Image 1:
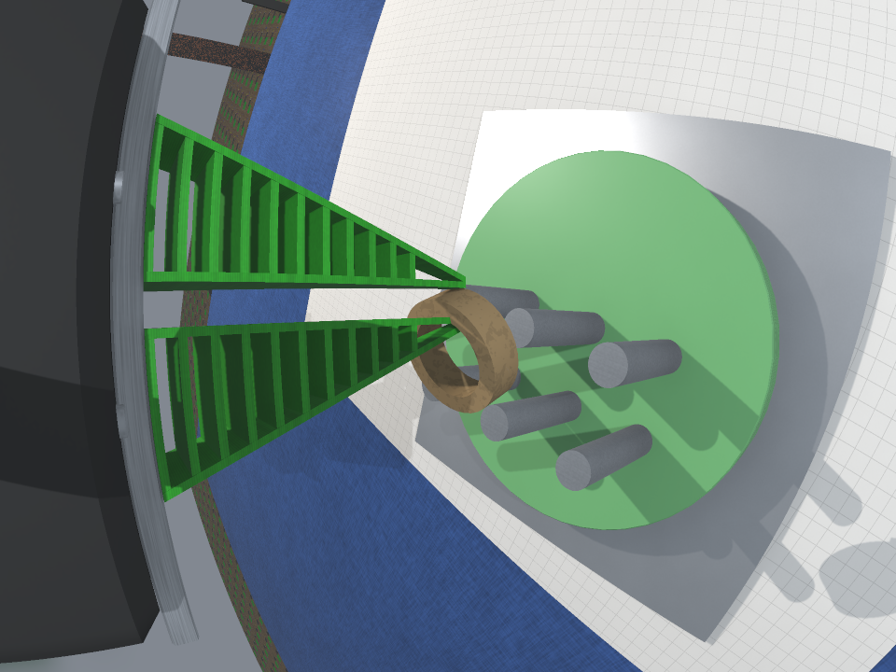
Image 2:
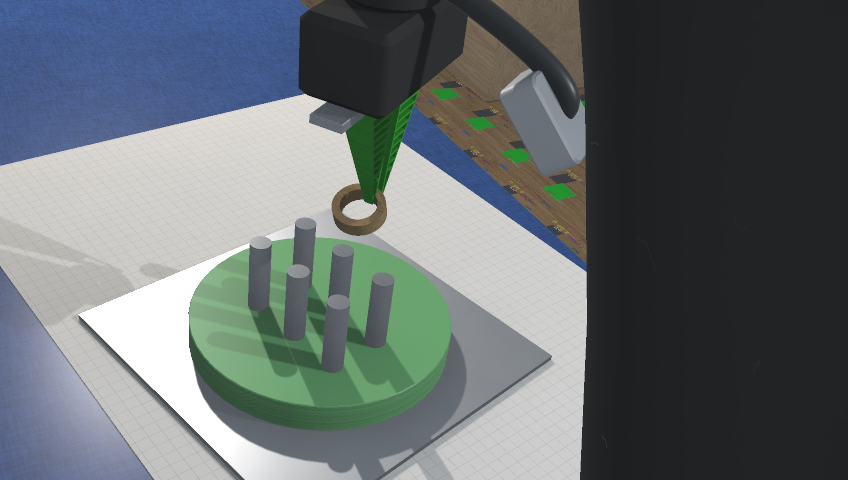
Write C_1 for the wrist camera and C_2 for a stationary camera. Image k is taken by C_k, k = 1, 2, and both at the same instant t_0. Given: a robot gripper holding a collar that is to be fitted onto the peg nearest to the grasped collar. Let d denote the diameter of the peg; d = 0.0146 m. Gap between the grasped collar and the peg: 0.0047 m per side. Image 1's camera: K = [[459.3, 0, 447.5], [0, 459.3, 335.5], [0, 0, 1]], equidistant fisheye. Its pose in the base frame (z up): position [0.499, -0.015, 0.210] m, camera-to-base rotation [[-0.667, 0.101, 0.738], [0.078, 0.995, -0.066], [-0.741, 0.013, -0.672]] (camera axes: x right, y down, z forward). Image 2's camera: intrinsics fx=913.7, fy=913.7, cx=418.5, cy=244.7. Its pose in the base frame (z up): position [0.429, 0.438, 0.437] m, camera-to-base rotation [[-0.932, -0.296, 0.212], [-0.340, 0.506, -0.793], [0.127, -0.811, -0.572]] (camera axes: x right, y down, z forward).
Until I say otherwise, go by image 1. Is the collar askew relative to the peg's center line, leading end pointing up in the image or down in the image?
up
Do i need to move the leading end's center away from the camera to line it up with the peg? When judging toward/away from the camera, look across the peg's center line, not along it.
yes
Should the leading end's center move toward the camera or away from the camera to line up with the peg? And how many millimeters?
11.8 mm away
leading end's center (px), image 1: [471, 343]
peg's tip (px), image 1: [518, 328]
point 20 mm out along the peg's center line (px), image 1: [480, 328]
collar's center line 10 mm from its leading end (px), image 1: [447, 357]
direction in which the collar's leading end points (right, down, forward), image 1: [0.69, -0.38, 0.61]
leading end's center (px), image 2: [360, 214]
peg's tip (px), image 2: [343, 250]
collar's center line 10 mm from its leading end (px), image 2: [358, 204]
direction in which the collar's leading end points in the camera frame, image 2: [0.05, 0.58, 0.81]
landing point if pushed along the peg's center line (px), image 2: [355, 260]
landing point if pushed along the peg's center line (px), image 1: [544, 341]
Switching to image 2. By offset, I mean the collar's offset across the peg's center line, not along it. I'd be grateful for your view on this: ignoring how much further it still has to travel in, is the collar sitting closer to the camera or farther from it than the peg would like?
closer
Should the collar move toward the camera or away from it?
away
